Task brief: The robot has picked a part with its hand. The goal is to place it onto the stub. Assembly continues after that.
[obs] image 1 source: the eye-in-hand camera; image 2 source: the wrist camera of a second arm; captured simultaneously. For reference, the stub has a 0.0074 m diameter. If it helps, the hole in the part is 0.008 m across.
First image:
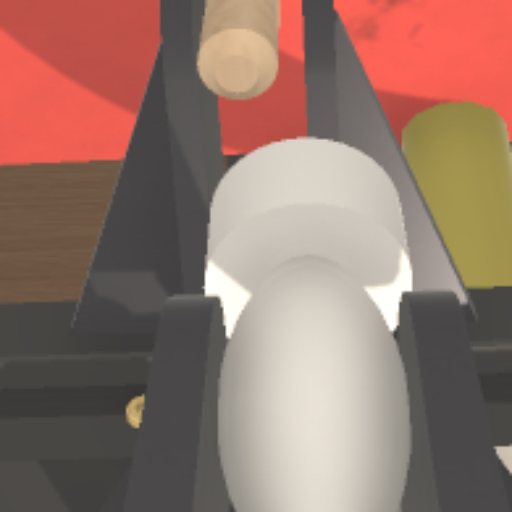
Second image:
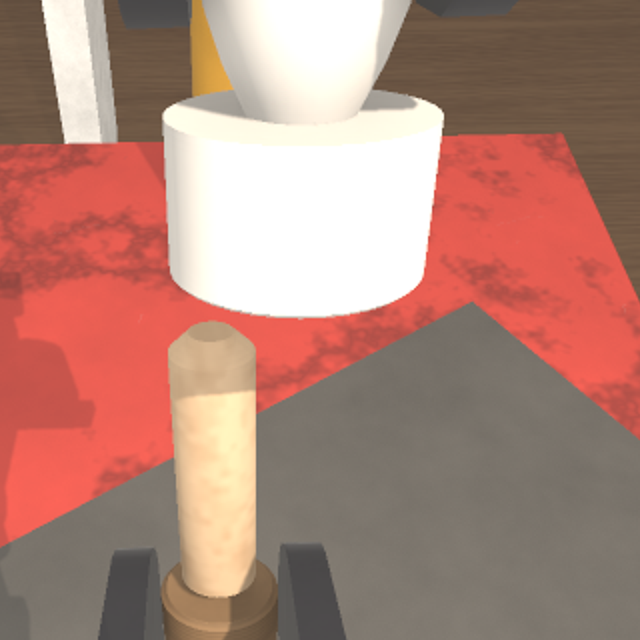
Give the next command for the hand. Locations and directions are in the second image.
Move the part 6 mm left and 9 mm away from the camera. Then guide it straight on.
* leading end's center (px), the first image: x=305, y=217
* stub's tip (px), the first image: x=236, y=74
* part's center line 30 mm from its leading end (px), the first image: x=316, y=485
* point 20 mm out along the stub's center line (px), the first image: x=225, y=202
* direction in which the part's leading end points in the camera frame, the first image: [-0.02, -0.54, 0.84]
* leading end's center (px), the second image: x=294, y=267
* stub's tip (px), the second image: x=210, y=331
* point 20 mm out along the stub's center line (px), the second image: x=202, y=68
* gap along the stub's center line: 9 mm
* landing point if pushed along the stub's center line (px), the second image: x=291, y=386
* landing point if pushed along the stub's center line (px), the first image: x=304, y=160

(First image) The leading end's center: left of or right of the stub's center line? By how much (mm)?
right, 6 mm

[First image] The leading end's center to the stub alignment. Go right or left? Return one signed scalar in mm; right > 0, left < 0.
-6
